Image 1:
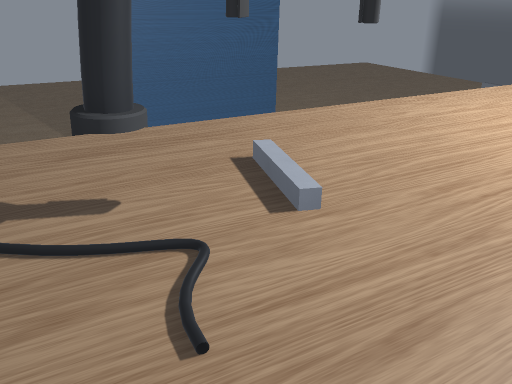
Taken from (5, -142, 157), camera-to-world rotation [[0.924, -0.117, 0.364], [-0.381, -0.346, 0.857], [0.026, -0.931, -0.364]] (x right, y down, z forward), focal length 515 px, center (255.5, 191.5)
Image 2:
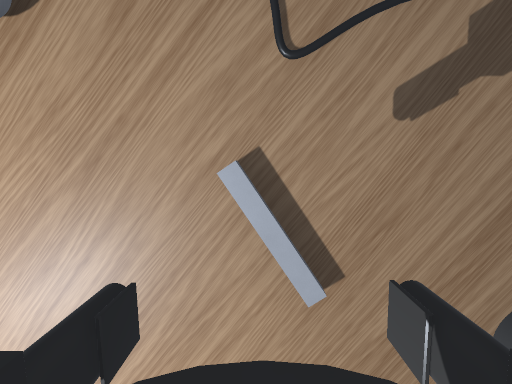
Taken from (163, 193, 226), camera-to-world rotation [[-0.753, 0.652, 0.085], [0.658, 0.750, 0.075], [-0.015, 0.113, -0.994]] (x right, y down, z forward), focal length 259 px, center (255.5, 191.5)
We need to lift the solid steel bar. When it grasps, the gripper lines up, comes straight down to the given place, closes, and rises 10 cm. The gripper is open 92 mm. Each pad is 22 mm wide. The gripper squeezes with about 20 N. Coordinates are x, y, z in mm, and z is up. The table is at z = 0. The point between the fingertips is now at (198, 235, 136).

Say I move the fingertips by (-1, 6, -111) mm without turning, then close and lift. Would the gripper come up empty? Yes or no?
Yes

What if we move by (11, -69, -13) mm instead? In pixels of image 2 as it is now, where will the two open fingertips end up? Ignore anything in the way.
(17, 187) and (243, 183)

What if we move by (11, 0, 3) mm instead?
(114, 332) and (367, 331)

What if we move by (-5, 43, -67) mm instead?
(238, 294) and (383, 293)

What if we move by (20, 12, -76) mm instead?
(182, 276) and (319, 275)

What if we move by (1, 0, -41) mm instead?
(172, 268) and (347, 266)

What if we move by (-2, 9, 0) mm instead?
(159, 325) and (407, 323)

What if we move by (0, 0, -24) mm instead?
(162, 281) and (361, 279)
